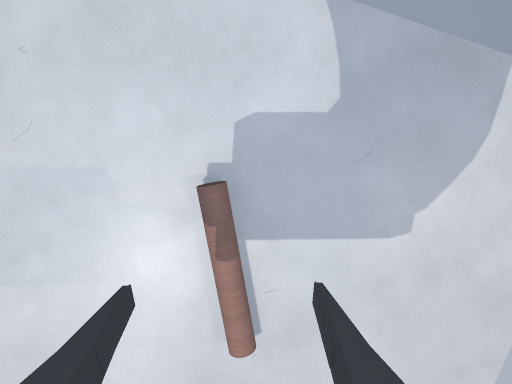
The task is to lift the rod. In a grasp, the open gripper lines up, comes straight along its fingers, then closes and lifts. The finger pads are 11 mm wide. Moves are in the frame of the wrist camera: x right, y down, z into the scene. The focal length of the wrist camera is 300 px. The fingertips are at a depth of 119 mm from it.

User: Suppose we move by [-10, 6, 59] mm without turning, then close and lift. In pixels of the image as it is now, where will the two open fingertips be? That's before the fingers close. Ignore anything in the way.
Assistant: [157, 270] and [277, 268]

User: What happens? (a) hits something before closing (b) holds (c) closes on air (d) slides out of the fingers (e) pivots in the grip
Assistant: b

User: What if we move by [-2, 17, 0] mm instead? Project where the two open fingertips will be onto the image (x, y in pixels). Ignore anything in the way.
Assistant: [128, 339] and [308, 335]

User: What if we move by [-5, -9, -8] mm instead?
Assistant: [111, 279] and [304, 276]

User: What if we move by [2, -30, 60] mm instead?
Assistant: [178, 208] and [297, 207]

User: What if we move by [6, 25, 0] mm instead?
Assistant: [148, 358] and [328, 354]

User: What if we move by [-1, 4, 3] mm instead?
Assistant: [135, 303] and [310, 300]

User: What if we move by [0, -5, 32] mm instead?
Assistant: [159, 263] and [301, 262]
